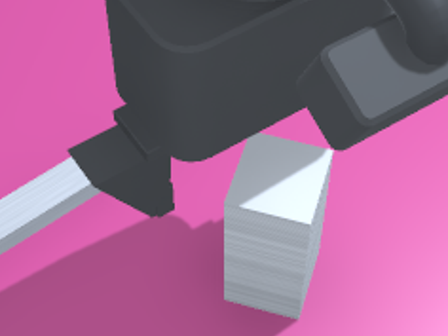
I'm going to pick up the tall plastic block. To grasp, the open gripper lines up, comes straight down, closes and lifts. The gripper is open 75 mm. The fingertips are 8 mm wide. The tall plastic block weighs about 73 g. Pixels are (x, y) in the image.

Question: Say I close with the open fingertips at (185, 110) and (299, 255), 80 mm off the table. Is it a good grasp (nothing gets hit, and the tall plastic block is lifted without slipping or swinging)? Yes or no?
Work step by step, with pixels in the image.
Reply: Way in: clear.
Between the pads: nothing. They close 8 mm short of it.
Answer: No
